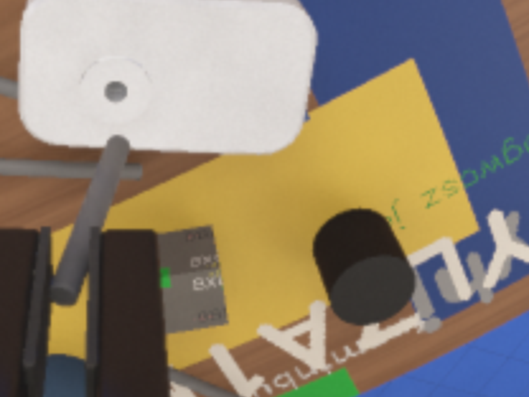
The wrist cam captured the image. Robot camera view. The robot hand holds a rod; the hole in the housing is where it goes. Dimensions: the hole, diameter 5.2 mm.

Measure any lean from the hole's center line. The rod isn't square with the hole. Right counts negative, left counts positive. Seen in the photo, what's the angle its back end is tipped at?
11°
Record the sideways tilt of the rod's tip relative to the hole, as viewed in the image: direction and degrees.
Right, 11°
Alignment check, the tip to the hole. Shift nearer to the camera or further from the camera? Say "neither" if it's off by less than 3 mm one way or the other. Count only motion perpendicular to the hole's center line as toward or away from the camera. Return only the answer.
neither
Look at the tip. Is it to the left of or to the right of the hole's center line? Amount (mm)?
0.5 mm right
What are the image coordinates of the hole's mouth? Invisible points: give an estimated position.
(115, 91)
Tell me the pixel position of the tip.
(118, 144)
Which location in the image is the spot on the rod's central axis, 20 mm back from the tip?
(97, 202)
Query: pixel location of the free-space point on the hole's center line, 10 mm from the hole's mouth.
(115, 112)
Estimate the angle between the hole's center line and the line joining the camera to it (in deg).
25
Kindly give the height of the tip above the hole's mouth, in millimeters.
25.4
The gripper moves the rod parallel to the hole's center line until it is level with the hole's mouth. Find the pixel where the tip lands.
(118, 88)
